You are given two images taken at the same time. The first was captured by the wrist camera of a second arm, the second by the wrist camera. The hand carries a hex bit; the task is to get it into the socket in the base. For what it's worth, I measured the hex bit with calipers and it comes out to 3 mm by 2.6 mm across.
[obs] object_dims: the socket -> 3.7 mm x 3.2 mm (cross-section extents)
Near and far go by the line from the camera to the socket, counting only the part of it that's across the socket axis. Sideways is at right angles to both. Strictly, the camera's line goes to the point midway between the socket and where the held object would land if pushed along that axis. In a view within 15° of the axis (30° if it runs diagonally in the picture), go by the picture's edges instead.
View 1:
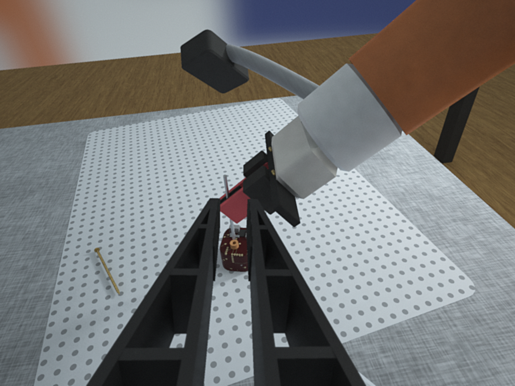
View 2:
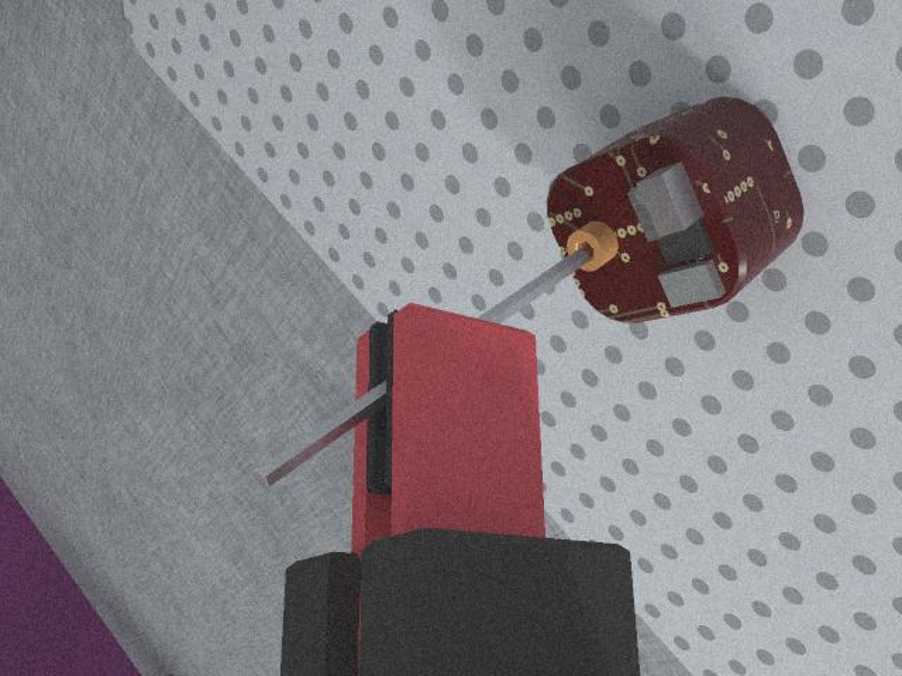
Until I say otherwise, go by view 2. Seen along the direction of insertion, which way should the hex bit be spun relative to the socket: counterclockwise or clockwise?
It should be spun clockwise.

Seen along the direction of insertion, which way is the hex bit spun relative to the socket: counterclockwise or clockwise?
It's spun counterclockwise.

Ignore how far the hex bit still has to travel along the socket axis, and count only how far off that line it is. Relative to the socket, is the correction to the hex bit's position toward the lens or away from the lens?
Away from the lens

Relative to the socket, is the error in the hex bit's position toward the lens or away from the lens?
Toward the lens

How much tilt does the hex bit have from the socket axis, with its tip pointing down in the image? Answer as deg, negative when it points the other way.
0.0
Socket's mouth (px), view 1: (234, 242)
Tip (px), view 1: (234, 238)
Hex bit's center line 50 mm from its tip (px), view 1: (227, 194)
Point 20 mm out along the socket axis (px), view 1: (231, 226)
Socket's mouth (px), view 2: (584, 251)
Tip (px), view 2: (582, 255)
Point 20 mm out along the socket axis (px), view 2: (512, 300)
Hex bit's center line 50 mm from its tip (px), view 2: (370, 403)
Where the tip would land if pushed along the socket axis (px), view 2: (592, 248)
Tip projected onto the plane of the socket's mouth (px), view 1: (234, 241)
